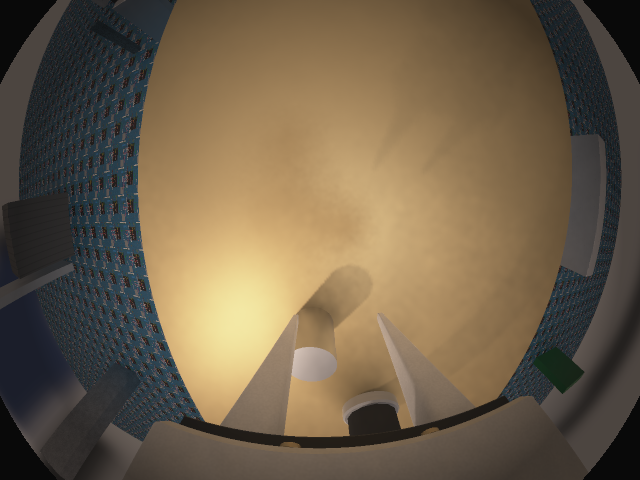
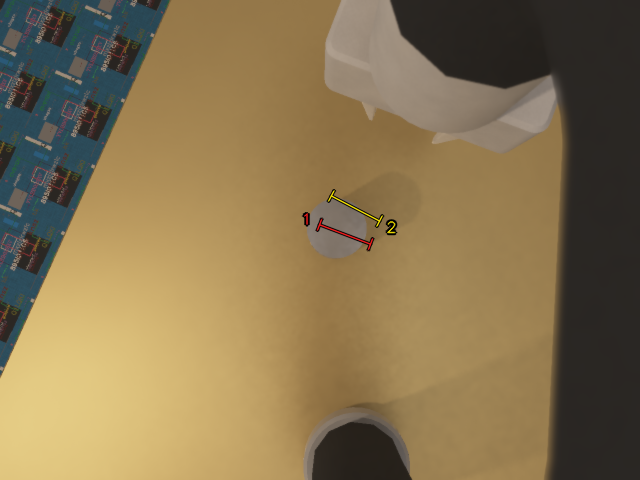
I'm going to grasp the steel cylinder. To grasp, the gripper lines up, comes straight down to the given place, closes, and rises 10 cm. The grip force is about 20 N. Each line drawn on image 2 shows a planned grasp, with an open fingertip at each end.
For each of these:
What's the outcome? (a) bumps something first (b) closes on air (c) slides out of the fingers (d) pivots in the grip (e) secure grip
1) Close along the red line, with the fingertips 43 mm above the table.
a
